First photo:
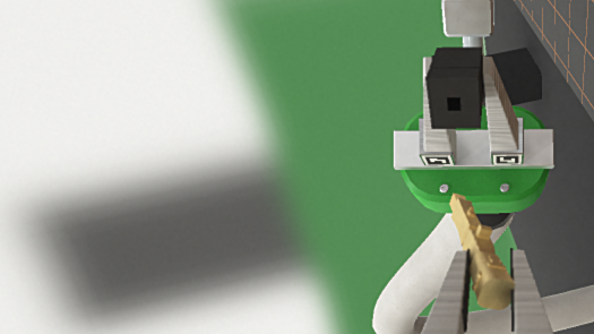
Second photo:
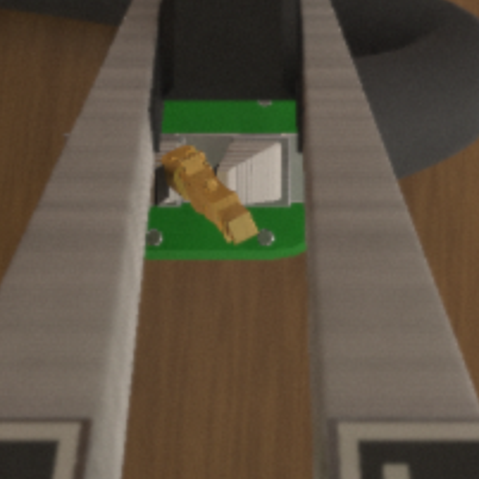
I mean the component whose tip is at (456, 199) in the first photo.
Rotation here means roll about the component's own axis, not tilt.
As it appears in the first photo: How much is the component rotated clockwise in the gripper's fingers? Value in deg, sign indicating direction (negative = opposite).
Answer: 23
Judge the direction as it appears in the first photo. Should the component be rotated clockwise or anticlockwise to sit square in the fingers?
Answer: Anticlockwise
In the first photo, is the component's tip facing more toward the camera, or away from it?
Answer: Away
